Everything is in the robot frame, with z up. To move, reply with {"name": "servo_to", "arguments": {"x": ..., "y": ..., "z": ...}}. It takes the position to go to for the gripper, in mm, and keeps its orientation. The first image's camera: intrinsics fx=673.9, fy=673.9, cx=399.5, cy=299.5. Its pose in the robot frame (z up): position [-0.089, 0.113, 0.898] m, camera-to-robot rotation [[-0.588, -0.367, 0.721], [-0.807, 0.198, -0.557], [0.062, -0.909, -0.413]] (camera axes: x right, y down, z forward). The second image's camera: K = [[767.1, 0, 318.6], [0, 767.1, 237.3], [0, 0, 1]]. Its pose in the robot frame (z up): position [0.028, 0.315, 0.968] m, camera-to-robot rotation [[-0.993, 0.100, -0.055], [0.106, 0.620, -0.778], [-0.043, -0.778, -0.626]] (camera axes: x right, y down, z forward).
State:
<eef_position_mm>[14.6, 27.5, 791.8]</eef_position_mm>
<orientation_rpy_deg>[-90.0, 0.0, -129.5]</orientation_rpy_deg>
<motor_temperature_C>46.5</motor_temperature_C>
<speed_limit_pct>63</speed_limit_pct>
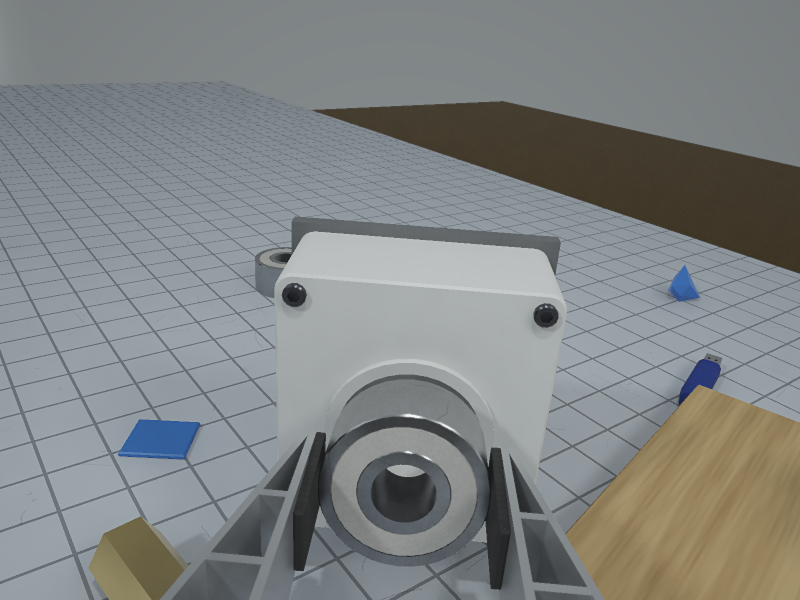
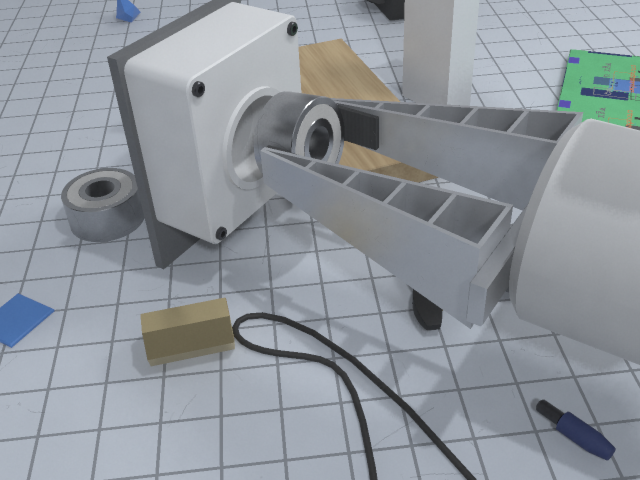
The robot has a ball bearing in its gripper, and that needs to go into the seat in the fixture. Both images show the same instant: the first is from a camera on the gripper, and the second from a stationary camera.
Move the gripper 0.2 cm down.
{"name": "servo_to", "arguments": {"x": 14.6, "y": 27.5, "z": 789.8}}

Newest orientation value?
[-90.0, 0.0, -129.5]
